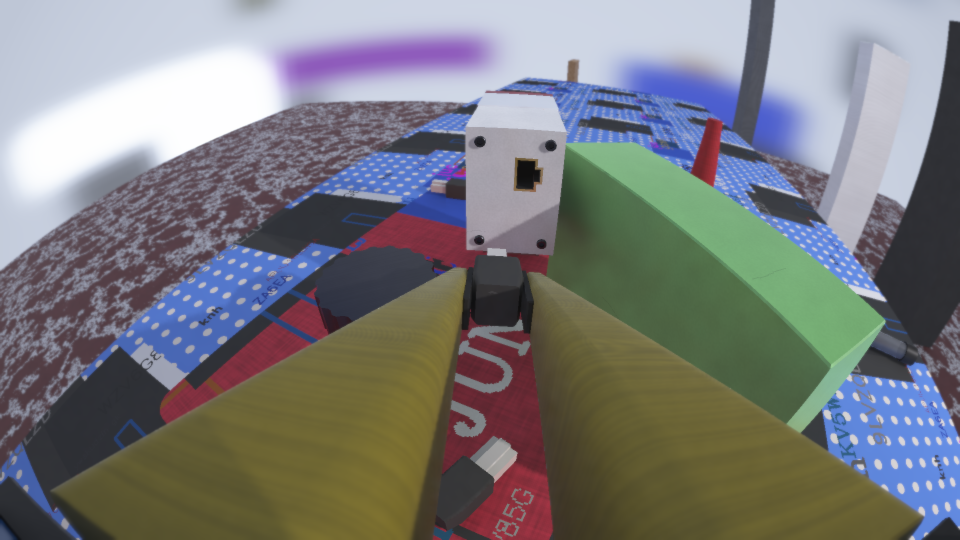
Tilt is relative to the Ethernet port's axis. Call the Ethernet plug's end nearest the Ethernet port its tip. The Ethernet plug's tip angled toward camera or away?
away
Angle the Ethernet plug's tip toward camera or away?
toward
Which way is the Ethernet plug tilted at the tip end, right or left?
Left
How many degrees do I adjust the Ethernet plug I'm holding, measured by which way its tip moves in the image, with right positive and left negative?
3.6°
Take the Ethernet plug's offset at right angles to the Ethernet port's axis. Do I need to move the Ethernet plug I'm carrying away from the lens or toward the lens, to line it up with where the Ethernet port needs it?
I need to move it toward the lens.
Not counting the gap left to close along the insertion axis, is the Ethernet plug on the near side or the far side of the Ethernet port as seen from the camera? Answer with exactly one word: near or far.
far
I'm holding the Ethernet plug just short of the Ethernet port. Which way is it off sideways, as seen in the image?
Left.
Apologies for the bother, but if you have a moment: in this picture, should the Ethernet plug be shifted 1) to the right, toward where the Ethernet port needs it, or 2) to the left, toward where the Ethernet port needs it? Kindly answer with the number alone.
1
